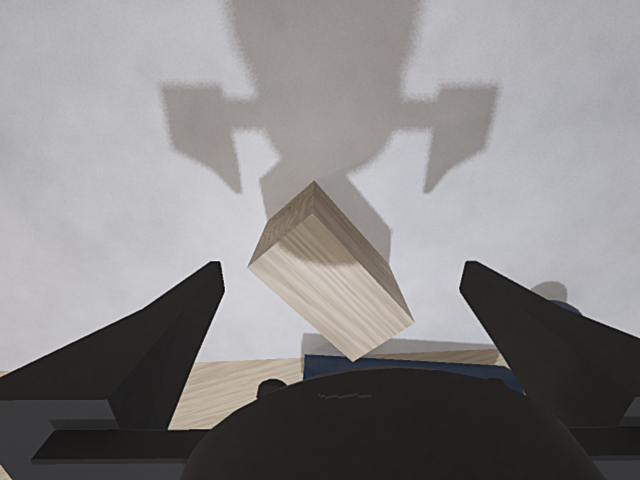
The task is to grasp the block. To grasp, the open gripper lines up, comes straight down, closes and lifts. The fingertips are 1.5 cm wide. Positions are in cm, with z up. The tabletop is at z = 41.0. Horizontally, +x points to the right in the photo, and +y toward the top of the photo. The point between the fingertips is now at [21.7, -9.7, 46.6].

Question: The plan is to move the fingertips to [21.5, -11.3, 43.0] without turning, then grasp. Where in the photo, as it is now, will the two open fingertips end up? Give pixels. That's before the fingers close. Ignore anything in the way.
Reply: [243, 265] and [423, 264]

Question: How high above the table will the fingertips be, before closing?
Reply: 2.0 cm

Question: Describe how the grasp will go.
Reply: It's held firmly, and lifts cleanly.

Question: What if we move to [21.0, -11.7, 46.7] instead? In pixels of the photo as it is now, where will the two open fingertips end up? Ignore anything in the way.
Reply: [213, 315] and [438, 314]

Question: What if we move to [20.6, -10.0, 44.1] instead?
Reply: [216, 252] and [415, 251]

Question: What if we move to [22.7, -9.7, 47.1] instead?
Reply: [245, 282] and [493, 281]
